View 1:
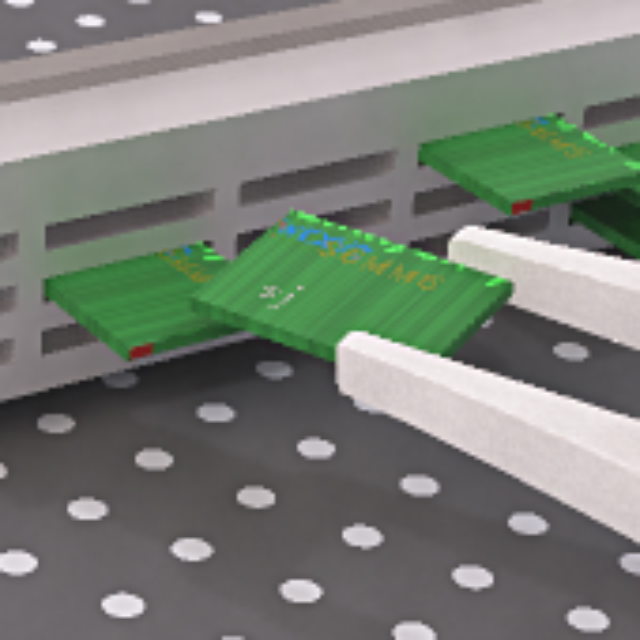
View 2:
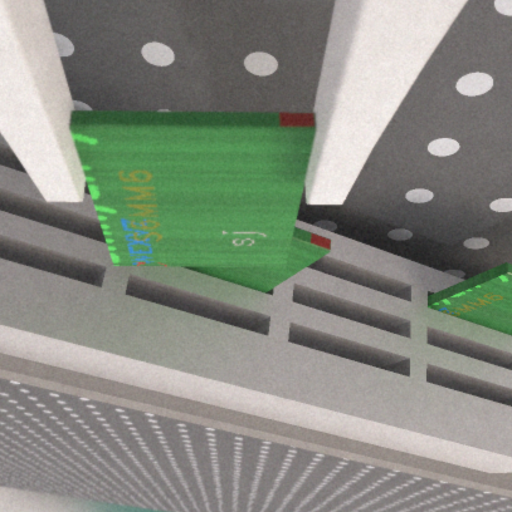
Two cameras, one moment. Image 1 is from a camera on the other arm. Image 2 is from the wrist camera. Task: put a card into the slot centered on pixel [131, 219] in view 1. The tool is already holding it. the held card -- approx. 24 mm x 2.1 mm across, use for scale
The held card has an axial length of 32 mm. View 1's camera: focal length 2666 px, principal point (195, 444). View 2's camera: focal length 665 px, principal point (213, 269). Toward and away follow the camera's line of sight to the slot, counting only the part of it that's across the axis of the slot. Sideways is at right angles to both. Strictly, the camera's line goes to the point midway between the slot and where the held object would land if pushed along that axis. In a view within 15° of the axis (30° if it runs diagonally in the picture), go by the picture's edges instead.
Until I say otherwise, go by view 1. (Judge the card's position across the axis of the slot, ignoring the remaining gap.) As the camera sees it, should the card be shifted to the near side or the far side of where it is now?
the near side
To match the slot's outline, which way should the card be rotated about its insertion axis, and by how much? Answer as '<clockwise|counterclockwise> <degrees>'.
clockwise 7
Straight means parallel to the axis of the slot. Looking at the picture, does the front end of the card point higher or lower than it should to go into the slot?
lower
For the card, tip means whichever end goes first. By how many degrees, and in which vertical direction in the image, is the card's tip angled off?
15° down
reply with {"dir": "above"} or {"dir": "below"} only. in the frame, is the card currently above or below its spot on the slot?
{"dir": "above"}
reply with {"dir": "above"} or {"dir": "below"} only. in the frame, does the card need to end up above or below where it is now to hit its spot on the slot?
{"dir": "below"}
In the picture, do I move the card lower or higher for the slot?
Move it lower in the picture.
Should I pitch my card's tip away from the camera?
Yes.
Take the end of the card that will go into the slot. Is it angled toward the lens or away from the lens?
Toward the lens
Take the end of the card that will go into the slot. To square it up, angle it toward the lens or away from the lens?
Away from the lens
